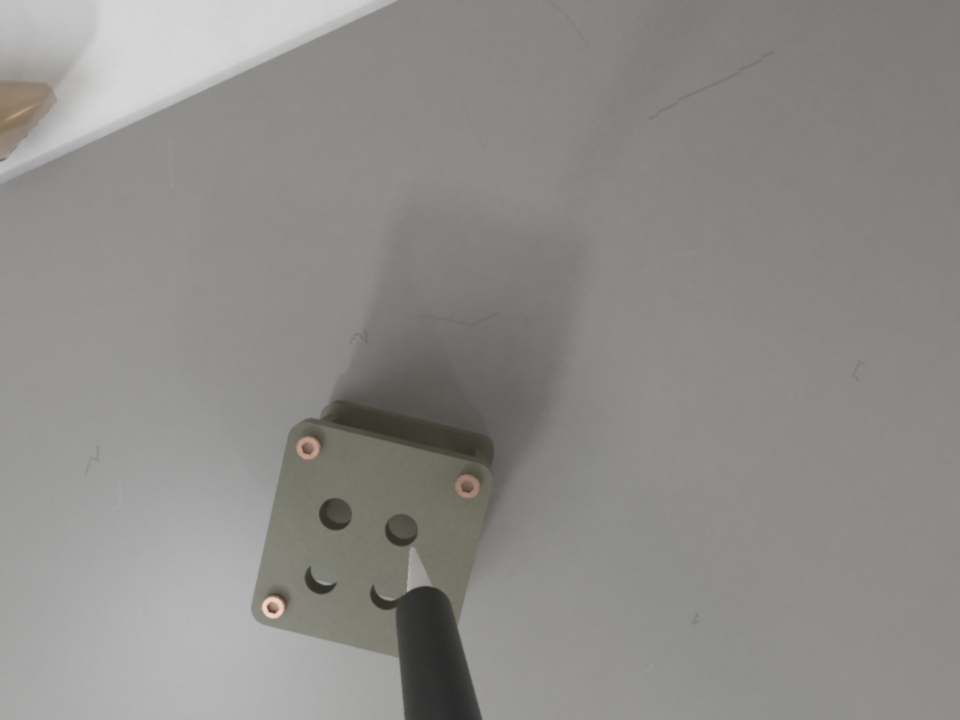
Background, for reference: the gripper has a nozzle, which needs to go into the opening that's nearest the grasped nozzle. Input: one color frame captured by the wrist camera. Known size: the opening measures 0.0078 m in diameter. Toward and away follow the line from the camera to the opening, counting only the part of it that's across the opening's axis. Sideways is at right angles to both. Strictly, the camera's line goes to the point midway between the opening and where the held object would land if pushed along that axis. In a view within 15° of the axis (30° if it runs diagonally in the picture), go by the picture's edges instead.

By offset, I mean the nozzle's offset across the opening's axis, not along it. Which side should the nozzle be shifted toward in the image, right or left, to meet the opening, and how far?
Left, 3.9 mm

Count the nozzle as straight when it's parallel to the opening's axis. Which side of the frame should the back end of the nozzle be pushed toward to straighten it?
Left

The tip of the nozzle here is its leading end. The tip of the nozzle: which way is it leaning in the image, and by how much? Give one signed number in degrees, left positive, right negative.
10°
